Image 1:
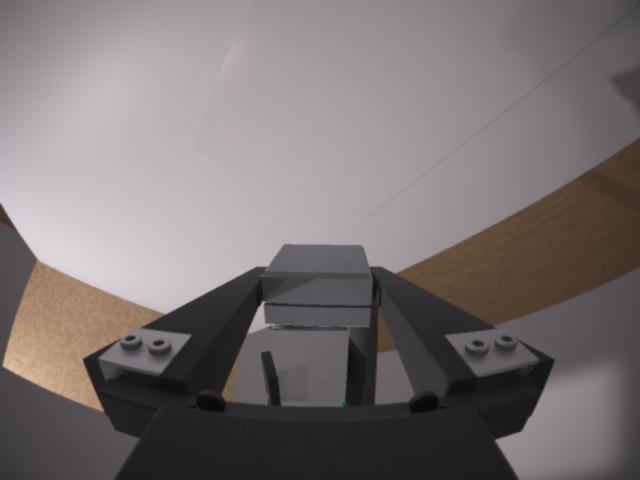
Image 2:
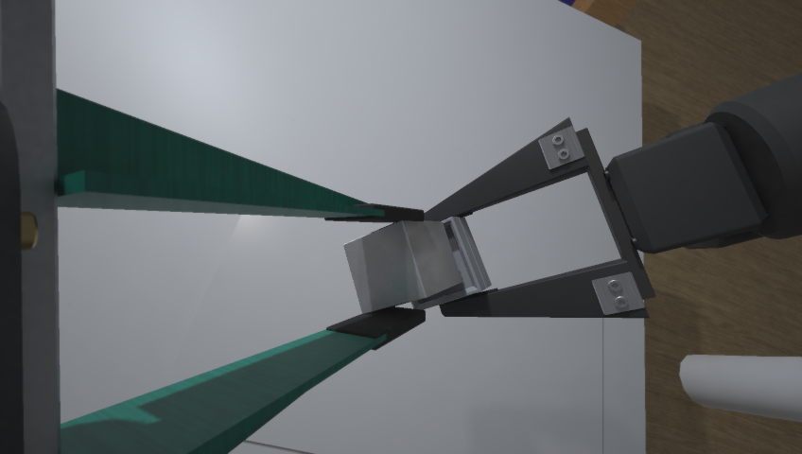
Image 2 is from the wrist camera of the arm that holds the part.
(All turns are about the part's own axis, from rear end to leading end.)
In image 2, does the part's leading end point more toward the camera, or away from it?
away
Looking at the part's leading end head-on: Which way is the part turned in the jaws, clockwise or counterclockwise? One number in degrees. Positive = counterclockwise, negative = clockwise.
-18
